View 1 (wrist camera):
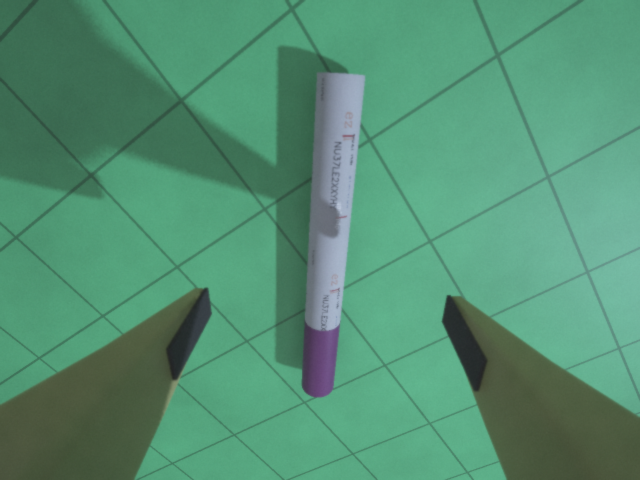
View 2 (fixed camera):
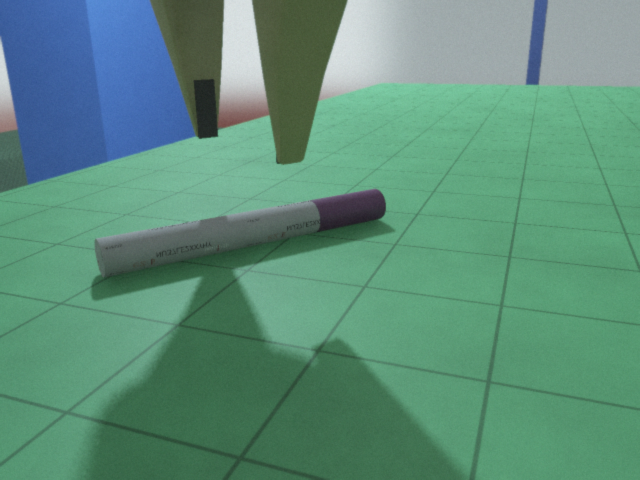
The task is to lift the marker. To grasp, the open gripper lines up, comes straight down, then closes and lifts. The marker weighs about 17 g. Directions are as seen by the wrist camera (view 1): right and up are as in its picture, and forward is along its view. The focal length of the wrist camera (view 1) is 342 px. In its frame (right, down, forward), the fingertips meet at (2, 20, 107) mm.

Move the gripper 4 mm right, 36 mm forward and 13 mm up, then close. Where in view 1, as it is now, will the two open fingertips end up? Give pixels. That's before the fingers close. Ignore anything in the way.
(247, 253) and (421, 258)

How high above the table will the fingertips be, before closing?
6 mm

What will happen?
It's held firmly, and lifts cleanly.
